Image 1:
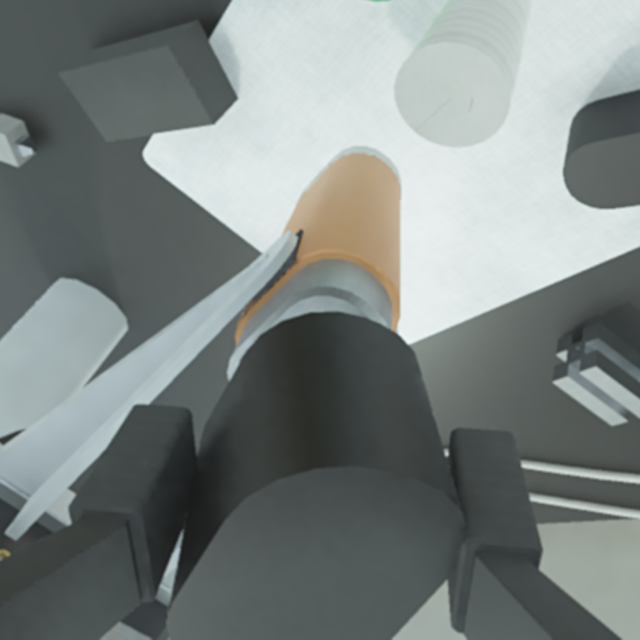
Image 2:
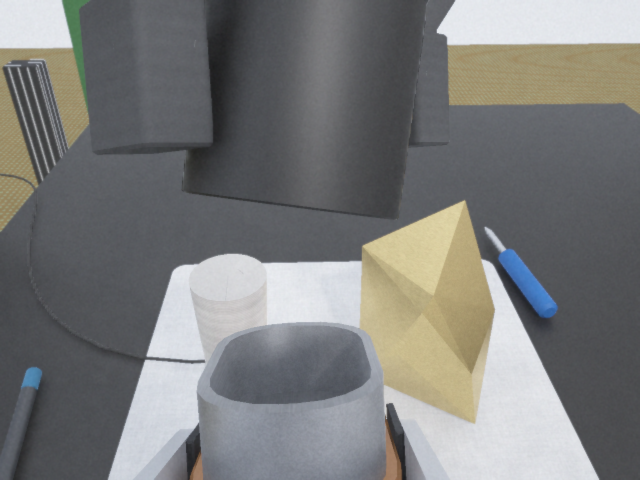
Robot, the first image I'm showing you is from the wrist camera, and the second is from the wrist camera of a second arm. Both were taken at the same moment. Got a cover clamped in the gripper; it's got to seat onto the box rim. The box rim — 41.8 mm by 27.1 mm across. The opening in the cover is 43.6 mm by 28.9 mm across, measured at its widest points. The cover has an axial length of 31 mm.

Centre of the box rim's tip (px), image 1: [307, 361]
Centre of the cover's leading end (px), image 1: [309, 415]
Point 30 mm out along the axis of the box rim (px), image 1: [281, 462]
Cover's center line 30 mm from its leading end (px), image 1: [314, 579]
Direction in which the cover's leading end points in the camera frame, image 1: [-0.09, -0.46, 0.88]
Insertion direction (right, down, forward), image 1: [0.08, -0.39, 0.92]
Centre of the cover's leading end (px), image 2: [281, 204]
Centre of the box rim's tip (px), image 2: [292, 356]
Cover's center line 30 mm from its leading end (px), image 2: [304, 25]
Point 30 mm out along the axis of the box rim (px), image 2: [282, 169]
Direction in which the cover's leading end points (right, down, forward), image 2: [-0.13, 0.99, 0.05]
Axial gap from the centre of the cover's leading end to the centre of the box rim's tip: 24.2 mm
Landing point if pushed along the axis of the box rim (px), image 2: [289, 343]
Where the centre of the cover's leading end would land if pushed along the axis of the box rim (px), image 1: [325, 340]
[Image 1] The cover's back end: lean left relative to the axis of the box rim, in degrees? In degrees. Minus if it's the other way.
-11
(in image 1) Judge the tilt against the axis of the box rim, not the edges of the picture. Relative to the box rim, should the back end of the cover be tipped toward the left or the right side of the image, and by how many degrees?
Toward the left side, 11 degrees
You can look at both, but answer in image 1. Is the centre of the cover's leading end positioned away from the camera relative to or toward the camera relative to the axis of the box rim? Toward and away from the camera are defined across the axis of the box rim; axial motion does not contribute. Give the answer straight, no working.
Toward
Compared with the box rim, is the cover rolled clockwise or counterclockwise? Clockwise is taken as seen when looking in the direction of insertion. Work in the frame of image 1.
Counterclockwise
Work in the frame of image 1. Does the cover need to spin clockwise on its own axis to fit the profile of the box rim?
Yes
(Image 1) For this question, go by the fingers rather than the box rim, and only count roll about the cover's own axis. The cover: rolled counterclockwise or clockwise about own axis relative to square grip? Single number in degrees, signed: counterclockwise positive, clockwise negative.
-27
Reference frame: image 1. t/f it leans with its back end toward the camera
false
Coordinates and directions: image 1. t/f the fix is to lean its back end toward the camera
true
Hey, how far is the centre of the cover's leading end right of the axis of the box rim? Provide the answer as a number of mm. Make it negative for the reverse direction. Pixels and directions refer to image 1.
+2.9
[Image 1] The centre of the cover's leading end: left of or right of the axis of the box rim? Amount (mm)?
Right, 2.9 mm
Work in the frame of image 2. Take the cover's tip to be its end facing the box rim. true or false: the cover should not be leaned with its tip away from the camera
false
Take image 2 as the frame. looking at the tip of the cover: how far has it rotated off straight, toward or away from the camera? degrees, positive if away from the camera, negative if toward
-3°
